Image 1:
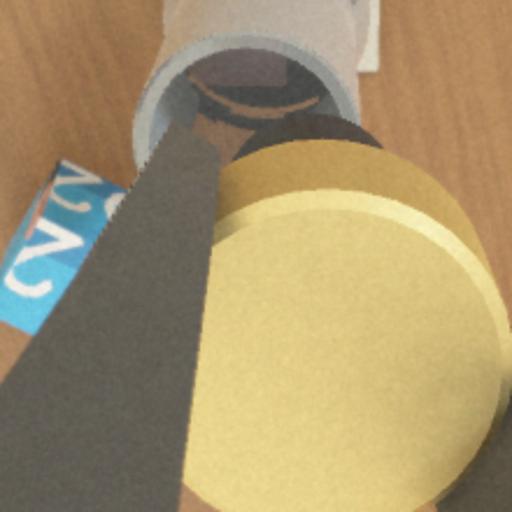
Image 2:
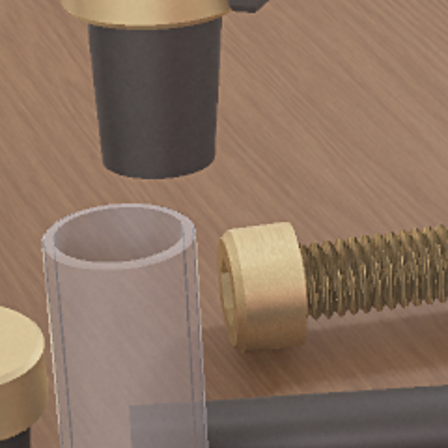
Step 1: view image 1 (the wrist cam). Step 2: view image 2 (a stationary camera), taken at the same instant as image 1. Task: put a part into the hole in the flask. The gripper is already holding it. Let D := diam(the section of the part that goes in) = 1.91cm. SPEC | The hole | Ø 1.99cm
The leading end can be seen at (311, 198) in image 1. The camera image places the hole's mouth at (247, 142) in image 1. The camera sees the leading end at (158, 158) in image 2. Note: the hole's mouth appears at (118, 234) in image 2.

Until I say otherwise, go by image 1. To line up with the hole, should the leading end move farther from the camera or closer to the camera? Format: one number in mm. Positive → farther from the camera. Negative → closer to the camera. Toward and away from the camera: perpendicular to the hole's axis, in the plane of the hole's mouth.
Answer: -0.9
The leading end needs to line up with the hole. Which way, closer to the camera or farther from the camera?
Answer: Closer
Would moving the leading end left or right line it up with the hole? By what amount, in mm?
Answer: Left, 6.7 mm
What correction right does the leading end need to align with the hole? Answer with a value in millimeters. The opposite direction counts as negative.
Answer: -6.7
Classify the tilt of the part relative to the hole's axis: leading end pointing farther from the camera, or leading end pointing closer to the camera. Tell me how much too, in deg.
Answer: Farther, 1 degree
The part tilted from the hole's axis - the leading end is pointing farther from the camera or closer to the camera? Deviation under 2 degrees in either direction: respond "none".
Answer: none
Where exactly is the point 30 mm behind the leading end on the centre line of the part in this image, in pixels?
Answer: (322, 331)
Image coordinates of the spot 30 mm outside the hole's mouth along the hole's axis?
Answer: (229, 258)
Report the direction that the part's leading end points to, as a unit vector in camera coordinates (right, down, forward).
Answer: [-0.04, -0.25, 0.97]
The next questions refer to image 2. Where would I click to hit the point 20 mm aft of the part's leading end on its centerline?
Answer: (154, 27)
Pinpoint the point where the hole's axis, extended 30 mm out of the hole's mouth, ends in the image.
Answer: (104, 44)
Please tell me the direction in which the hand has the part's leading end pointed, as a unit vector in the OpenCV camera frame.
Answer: [0.07, 0.86, 0.50]
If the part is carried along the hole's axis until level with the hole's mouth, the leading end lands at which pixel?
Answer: (163, 232)
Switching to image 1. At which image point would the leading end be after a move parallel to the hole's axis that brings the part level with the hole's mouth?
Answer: (312, 156)
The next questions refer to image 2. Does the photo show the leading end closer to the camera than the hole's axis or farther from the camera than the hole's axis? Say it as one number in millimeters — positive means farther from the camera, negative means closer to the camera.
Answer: -0.7
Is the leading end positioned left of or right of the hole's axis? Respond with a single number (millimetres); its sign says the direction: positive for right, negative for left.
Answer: 6.7
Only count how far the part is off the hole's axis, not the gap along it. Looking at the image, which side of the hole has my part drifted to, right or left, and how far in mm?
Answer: Right, 6.7 mm
